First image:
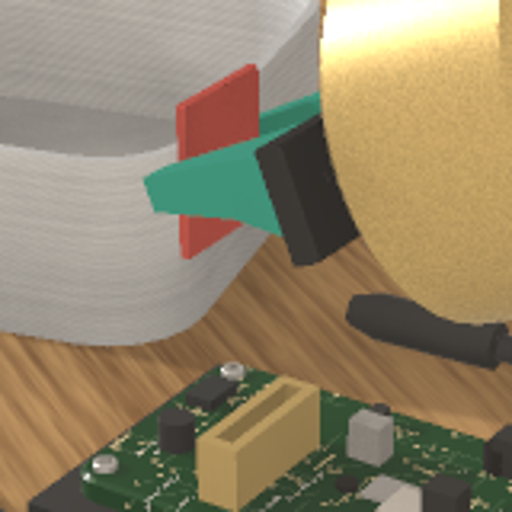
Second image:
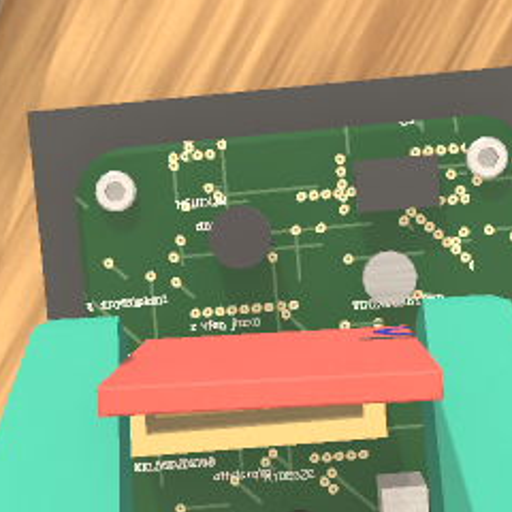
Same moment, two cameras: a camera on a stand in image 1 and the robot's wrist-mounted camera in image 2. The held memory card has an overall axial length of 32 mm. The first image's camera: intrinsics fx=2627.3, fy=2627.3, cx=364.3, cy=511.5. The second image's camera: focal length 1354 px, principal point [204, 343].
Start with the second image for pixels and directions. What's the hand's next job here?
Shift the held memory card 2.6 mm left and 11.5 mm down in the image. Then push it straight in.
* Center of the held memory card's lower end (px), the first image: [220, 236]
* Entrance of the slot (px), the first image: [259, 412]
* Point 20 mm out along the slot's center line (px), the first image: [259, 323]
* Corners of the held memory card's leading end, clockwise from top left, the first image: [180, 258], [251, 212], [259, 214], [189, 260]
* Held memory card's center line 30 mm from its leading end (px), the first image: [217, 94]
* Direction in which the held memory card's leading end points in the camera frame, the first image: [-0.01, 0.84, 0.54]
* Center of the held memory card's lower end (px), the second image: [275, 343]
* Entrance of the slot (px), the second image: [253, 409]
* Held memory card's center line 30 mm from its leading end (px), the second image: [269, 390]
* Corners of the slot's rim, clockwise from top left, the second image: [143, 401], [361, 383], [364, 417], [146, 435]
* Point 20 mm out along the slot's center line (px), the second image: [250, 438]
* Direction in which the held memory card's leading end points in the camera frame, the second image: [0.07, -0.11, 0.99]
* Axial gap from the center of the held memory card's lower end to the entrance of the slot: 34.7 mm
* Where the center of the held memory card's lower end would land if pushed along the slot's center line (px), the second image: [275, 313]
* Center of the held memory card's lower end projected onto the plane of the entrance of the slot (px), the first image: [223, 390]
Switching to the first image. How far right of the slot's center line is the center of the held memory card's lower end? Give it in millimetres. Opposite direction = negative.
-7.3
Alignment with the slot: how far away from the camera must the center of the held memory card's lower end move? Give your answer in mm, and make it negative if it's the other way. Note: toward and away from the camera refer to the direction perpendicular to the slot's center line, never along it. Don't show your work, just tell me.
-9.2
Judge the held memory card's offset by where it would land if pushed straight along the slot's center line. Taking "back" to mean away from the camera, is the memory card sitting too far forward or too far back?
too far back
